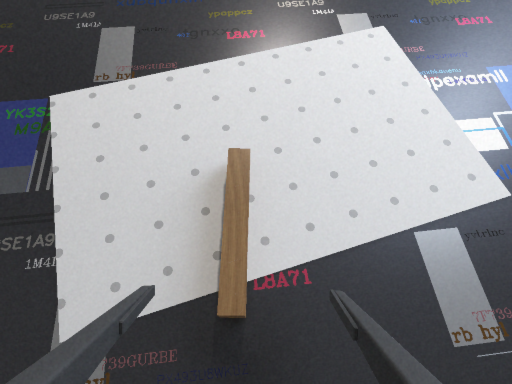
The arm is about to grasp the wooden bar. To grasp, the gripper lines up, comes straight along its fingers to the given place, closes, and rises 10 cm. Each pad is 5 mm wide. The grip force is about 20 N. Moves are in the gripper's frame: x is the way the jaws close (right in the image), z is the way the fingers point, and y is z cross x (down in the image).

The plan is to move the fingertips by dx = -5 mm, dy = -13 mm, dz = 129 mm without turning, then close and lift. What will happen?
It's held firmly, and lifts cleanly.
